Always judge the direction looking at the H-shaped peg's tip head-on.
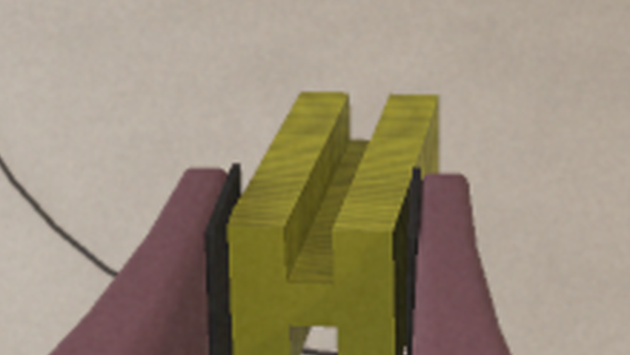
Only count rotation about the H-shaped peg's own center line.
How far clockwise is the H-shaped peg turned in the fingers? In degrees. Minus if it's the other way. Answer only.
2
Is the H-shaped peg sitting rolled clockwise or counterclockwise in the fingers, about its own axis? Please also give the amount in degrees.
2 degrees clockwise
